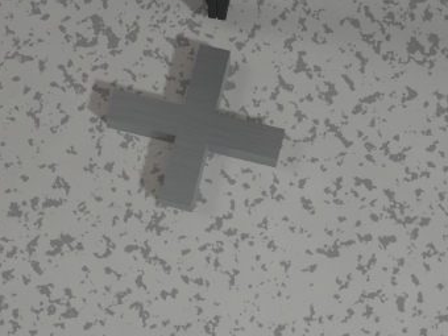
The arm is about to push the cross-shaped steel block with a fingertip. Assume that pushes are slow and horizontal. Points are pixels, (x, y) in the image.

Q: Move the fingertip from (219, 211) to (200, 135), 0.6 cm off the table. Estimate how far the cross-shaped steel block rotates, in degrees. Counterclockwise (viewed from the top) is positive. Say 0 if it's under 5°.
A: 0
